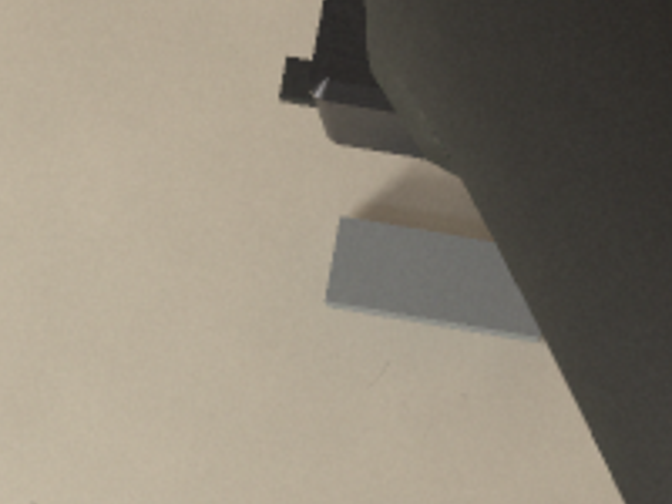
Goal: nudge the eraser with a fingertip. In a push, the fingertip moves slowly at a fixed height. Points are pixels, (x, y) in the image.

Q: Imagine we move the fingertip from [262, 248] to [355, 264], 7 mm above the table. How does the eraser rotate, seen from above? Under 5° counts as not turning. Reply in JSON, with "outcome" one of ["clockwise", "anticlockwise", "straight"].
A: {"outcome": "straight"}
